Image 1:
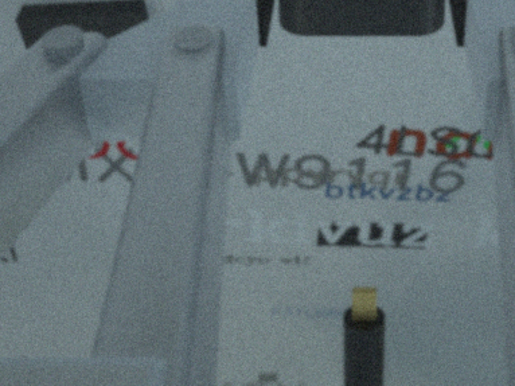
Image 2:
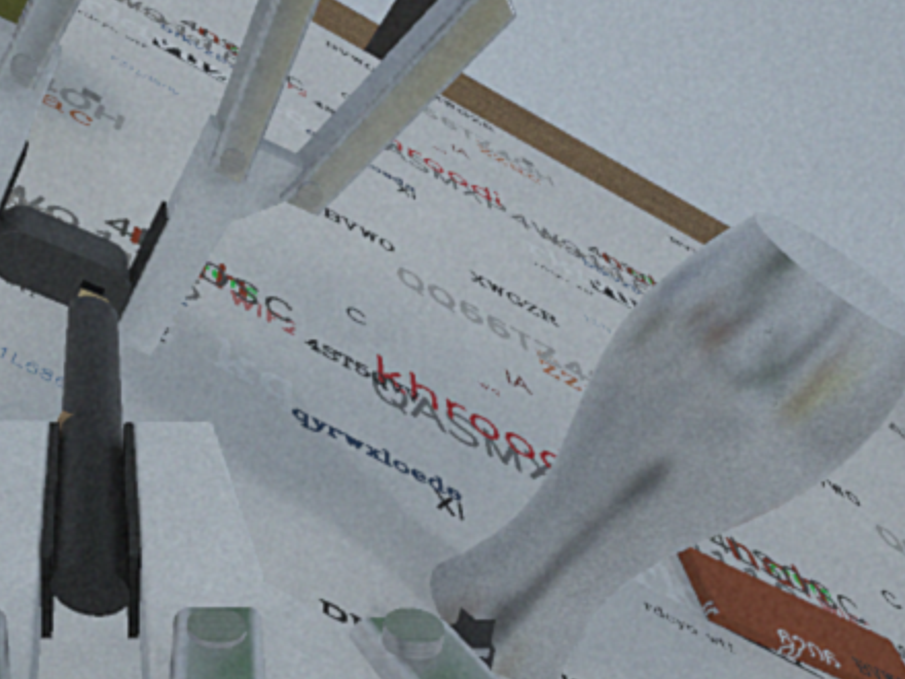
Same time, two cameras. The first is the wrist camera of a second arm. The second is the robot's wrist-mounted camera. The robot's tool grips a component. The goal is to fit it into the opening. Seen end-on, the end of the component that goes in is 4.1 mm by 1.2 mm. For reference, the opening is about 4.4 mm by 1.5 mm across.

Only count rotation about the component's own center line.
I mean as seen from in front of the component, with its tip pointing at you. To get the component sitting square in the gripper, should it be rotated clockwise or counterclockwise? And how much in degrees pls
23° clockwise
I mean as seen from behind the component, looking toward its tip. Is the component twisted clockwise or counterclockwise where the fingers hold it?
clockwise
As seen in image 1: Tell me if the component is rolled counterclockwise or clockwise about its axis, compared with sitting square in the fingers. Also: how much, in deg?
23° counterclockwise
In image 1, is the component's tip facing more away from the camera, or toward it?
toward
